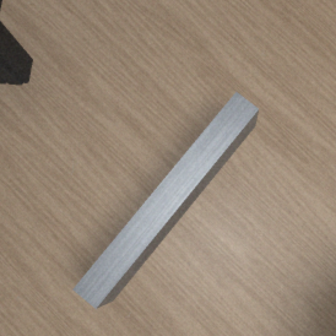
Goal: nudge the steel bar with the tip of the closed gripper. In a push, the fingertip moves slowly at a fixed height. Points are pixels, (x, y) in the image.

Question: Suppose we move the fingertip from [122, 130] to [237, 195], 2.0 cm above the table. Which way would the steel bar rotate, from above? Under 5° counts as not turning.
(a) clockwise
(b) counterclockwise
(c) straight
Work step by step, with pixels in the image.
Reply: In the image, it goes mostly right.
The center of mass is at [172, 200].
The push's line passes above the center of mass.
Pushing right, above the center of mass, turns it clockwise.
Answer: a
